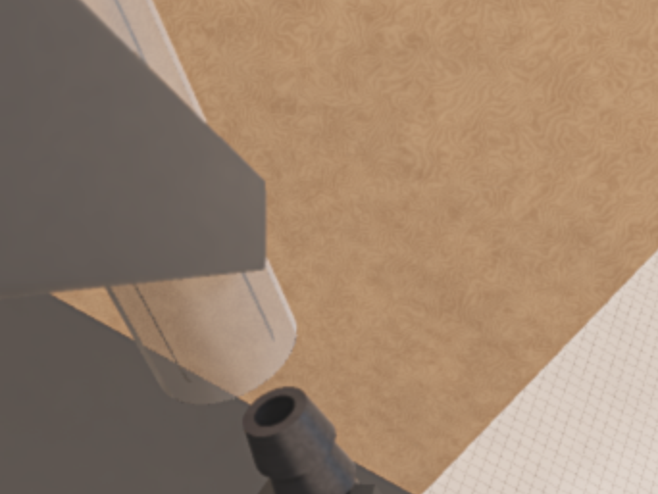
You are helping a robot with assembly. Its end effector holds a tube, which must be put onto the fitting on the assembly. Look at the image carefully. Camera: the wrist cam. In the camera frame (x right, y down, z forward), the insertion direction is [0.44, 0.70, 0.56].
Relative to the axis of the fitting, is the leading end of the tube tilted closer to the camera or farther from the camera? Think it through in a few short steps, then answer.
If it were straight, the tube would be seen about 58° from end-on
It's seen about 52° from end-on
Its tail end leans 58 - 52 = 6° closer to the camera, so its leading end points farther from the camera
=> Farther

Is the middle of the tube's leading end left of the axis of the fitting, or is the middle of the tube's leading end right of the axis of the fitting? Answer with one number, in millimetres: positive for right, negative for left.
-1.3

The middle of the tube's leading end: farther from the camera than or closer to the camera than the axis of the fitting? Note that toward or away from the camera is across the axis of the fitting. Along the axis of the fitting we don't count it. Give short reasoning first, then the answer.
Leading end at (226, 351), fitting at (274, 410)
Gap along the axis ≈ 11.2 mm
Pushed straight on, it lands at (268, 424)
Its miss has a component of 8.9 px closer to the camera
Scale that way ≈ 5.18 px/mm
Offset = 8.9 / 5.18 = 1.7 mm
=> Closer
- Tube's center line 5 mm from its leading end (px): (209, 318)
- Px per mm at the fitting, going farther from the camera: 5.1
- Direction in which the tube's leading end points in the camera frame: [0.38, 0.67, 0.63]
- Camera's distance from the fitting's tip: 14.2 cm
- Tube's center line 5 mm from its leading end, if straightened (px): (206, 317)
